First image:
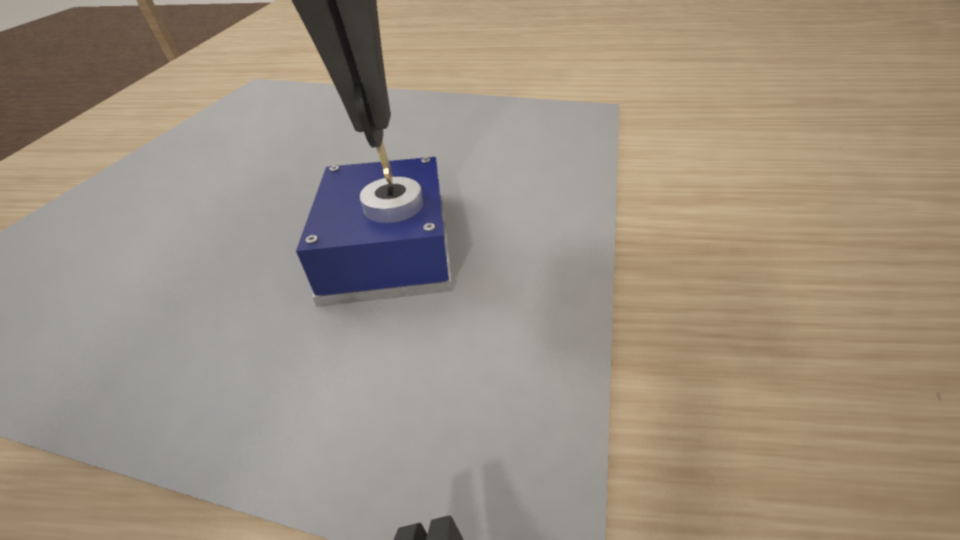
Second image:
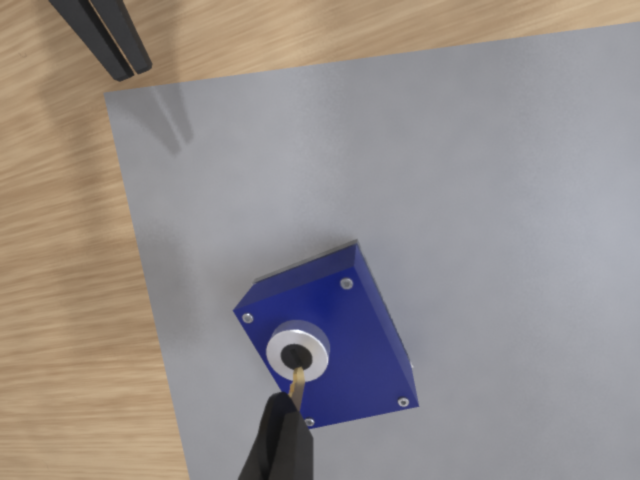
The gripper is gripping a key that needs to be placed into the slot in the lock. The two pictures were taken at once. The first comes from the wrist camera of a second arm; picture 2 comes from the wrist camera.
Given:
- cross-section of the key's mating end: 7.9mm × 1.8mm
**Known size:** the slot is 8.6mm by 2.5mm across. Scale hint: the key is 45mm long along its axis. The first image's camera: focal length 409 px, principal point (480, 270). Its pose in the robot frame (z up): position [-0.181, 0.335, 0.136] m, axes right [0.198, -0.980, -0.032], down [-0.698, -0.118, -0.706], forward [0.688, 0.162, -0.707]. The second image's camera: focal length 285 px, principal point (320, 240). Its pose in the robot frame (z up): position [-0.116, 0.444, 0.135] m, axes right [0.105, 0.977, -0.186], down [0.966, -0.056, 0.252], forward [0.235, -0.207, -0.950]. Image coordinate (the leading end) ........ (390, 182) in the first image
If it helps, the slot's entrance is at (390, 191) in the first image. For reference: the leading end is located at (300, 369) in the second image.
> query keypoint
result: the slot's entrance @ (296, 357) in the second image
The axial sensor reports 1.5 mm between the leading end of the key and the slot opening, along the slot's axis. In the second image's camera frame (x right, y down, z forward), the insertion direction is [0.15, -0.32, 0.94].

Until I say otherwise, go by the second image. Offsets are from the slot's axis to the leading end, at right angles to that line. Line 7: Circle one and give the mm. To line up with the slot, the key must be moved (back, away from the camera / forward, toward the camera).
Forward, toward the camera, 3.9 mm
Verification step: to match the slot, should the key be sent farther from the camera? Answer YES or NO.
NO
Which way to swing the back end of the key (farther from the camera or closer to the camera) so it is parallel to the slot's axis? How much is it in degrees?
3 degrees farther
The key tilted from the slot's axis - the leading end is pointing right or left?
Left
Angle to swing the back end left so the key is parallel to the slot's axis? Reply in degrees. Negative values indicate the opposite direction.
3
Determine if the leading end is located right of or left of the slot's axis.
Right
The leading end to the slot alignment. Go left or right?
Left
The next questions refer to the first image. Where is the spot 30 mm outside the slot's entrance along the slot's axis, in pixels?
(376, 123)
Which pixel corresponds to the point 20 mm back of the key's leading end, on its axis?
(378, 139)
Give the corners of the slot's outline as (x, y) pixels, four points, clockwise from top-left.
(387, 186), (393, 186), (392, 195), (386, 196)
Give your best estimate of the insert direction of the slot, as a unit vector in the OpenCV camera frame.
[0.04, 0.76, 0.65]
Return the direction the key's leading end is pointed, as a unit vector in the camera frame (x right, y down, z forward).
[0.12, 0.75, 0.66]
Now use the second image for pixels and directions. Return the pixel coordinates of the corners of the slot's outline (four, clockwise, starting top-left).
(289, 350), (294, 348), (303, 364), (298, 366)
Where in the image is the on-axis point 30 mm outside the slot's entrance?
(274, 423)
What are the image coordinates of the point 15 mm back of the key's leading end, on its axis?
(294, 398)
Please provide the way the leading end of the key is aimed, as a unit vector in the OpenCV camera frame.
[0.09, -0.29, 0.95]
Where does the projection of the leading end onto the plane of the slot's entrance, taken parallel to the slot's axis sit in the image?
(301, 366)
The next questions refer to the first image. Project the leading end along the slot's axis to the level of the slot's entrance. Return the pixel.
(391, 185)
